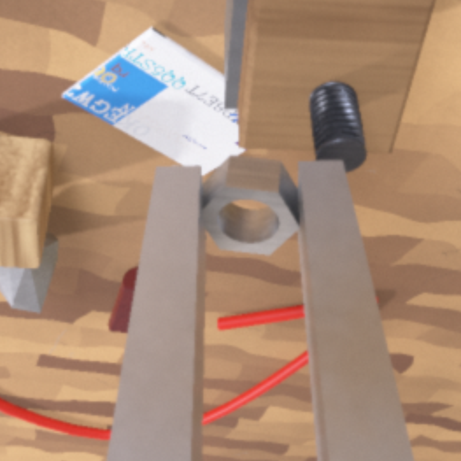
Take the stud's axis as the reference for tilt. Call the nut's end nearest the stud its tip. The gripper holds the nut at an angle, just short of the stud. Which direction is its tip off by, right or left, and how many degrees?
Right, 6 degrees
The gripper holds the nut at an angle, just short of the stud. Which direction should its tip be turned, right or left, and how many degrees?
Left, 6 degrees
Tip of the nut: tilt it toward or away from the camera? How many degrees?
Toward, 7°
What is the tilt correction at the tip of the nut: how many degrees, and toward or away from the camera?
7° toward the camera
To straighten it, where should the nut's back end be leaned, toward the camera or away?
It should be leaned away from the camera.
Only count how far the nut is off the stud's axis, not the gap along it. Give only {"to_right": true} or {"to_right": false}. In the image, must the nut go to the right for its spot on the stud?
{"to_right": true}
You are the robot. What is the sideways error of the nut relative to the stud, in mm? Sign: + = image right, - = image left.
-13.7 mm
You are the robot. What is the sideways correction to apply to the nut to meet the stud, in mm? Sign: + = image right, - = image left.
+13.7 mm
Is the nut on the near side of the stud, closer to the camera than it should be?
No
